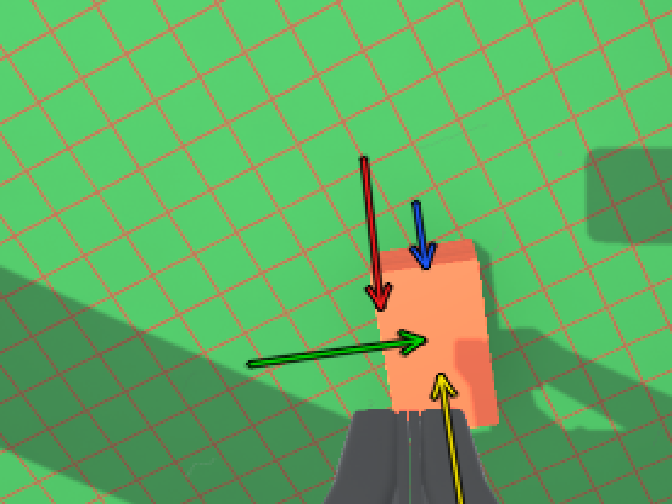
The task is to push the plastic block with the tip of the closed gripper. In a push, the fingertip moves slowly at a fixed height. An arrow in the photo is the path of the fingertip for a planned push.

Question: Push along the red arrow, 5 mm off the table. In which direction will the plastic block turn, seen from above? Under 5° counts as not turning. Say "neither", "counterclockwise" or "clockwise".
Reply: counterclockwise
